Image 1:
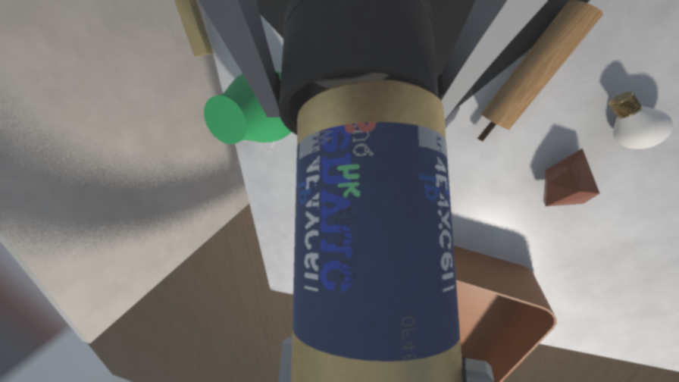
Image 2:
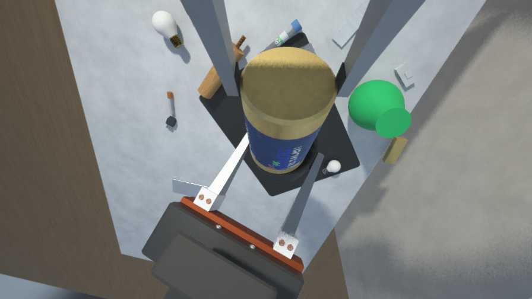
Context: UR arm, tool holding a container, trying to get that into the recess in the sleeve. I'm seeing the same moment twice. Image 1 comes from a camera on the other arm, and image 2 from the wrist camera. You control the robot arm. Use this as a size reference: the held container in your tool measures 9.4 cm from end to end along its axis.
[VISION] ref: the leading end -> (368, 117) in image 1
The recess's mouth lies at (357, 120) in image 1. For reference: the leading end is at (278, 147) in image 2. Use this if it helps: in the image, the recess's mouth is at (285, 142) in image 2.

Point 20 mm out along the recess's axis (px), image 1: (357, 164)
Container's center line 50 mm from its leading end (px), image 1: (371, 248)
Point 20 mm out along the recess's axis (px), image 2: (287, 134)
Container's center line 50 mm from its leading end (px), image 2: (282, 121)
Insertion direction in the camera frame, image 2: [0.01, 0.34, 0.94]
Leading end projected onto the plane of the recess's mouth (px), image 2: (277, 148)
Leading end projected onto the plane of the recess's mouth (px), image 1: (368, 109)
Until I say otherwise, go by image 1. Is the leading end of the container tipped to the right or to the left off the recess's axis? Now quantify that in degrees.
0°
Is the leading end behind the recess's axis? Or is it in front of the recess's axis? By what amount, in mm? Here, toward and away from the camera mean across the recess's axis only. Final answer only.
In front, 9.0 mm
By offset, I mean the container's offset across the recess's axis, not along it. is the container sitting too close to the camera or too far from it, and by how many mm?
too close to the camera, 9.0 mm
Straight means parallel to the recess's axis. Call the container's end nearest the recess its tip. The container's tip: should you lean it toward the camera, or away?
away
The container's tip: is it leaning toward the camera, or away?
toward
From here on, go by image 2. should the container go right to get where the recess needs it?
yes
